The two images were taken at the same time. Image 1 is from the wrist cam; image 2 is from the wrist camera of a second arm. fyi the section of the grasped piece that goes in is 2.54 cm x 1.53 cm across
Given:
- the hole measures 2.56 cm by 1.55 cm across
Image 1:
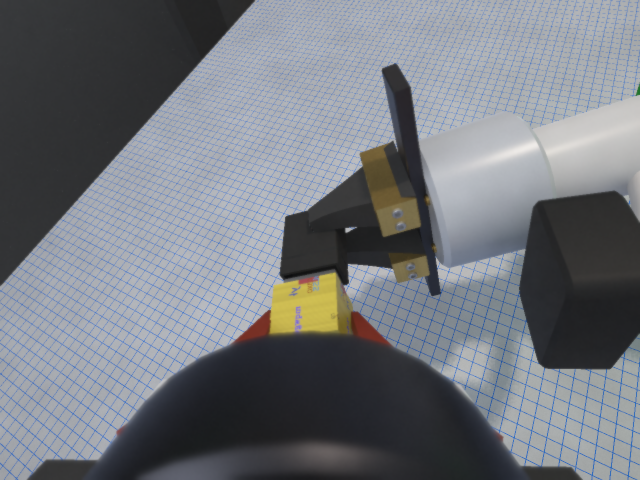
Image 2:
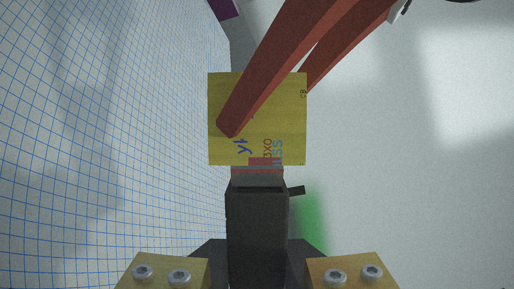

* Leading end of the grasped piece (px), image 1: (314, 282)
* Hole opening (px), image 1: (314, 279)
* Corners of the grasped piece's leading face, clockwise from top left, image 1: (285, 279), (334, 269), (343, 286), (296, 295)
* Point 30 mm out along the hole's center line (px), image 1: (313, 338)
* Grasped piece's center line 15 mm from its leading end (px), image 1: (314, 310)
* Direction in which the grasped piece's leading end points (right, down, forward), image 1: [0.00, -0.75, 0.66]
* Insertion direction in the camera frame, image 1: [0.01, -0.76, 0.65]
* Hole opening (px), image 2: (256, 180)
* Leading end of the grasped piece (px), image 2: (257, 175)
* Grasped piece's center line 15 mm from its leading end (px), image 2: (257, 132)
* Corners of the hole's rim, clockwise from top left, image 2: (237, 171), (276, 171), (283, 192), (230, 192)
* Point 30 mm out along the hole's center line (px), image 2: (256, 92)
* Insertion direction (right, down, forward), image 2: [0.00, 0.99, 0.13]
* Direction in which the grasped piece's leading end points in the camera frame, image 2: [0.00, 0.99, 0.14]
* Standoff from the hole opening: 1.8 mm
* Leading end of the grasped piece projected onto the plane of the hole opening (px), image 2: (257, 180)
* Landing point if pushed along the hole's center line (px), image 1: (314, 279)
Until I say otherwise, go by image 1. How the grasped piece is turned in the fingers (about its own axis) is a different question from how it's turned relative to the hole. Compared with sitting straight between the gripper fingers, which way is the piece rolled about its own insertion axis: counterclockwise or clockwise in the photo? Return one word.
counterclockwise
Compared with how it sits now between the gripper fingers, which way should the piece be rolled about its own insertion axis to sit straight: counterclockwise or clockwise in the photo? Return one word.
clockwise
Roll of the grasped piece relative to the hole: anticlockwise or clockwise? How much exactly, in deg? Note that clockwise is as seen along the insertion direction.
0 degrees
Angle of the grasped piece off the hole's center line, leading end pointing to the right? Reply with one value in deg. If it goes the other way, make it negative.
0
